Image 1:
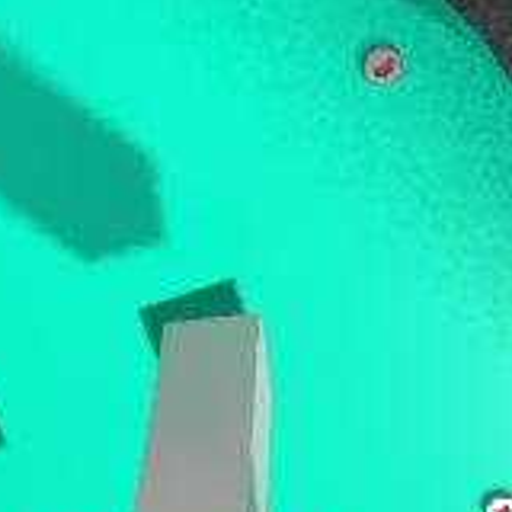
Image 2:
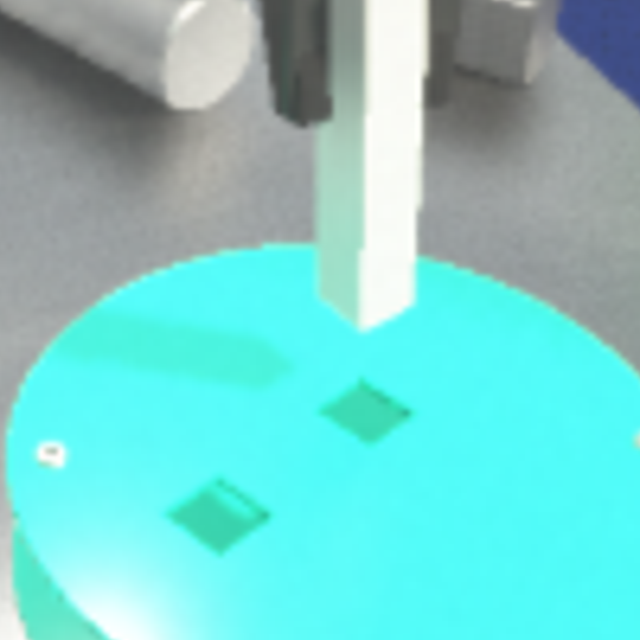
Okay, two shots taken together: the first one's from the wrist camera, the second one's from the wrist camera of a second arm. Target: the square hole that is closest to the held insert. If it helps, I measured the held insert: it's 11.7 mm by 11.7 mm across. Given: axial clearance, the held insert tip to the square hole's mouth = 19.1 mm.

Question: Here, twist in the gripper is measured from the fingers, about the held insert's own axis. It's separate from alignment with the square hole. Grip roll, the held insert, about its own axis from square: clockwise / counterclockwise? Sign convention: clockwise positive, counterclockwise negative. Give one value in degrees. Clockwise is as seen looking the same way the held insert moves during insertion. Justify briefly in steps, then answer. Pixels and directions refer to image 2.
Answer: Across its tip, its midline runs from (338, 315) to (389, 288)
Square in the fingers, that would run from (334, 311) to (392, 292)
So it's rolled about 11° counterclockwise
So: -11

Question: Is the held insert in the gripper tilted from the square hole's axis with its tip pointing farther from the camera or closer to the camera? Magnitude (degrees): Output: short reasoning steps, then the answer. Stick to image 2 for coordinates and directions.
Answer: If it were straight, the held insert would be seen about 53° from end-on
It's seen about 48° from end-on
Its rear end leans 53 - 48 = 5° closer to the camera, so its tip points farther from the camera
So: farther, 5°

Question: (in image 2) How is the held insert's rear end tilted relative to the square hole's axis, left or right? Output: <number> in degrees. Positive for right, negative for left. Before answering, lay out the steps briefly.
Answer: Tip at (364, 301)
50 mm back along its center line: (370, 59)
If it were straight, that would be at (394, 47)
The difference has a component of 23.0 px left
At about 6.52 px/mm, that's 23.0 / 6.52 = 3.5 mm
Its rear end leans asin(3.5 / 50) = 4° that way, so its tip points right
So: -4

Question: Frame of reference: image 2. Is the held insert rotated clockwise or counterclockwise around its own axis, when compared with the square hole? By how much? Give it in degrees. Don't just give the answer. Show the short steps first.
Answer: Across its tip, its midline runs from (338, 315) to (389, 288)
Matched to the square hole, that would run from (342, 318) to (385, 285)
So it's rolled about 10° clockwise
So: clockwise, 10°

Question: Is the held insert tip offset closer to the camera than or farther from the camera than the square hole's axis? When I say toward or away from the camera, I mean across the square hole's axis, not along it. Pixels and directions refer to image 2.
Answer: farther

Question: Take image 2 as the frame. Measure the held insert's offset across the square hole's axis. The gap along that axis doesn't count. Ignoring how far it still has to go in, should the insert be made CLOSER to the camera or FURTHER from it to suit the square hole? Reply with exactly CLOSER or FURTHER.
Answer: CLOSER
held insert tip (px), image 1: (218, 358)
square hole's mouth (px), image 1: (199, 337)
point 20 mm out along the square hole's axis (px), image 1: (206, 408)
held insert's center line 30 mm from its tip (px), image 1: (204, 492)
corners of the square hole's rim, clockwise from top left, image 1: (137, 311), (231, 280), (260, 363), (168, 392)
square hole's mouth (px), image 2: (365, 409)
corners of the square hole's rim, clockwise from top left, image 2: (312, 407), (360, 375), (416, 412), (370, 445)
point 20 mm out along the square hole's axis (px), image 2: (378, 321)
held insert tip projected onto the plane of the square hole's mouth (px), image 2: (352, 385)
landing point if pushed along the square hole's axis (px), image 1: (210, 293)

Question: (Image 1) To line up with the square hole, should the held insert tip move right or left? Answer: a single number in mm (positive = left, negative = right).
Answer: 2.2

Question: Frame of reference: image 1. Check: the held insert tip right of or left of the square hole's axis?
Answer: right
